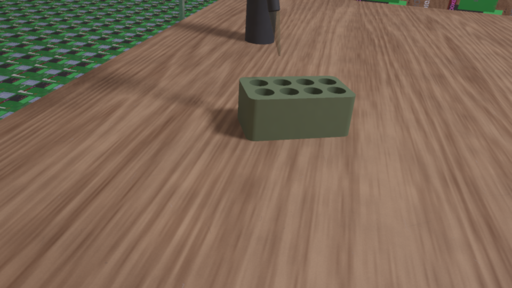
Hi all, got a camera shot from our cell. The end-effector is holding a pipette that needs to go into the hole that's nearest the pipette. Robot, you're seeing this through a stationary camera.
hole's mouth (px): (282,82)
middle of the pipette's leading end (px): (279,55)
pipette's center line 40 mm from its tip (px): (273,7)
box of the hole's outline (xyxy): [272, 79, 291, 85]
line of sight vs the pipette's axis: 84°
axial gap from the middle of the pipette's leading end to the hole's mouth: 23.9 mm
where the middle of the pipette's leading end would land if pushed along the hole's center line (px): (277,82)
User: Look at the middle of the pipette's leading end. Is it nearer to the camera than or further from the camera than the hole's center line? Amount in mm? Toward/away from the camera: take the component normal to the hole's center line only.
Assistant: Can't tell exactly from this view: somewhere between 4.0 mm nearer and 8.0 mm further. I'd look again from closer, or from another side.
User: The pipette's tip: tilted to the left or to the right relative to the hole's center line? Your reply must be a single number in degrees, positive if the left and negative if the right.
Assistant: -12
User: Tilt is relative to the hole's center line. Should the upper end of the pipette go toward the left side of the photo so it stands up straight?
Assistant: No
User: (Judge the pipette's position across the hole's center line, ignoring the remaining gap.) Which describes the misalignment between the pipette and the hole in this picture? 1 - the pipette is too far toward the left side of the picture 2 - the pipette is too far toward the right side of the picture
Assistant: 1
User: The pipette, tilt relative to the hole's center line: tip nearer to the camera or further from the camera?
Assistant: nearer
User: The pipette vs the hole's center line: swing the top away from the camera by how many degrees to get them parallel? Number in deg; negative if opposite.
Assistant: -10
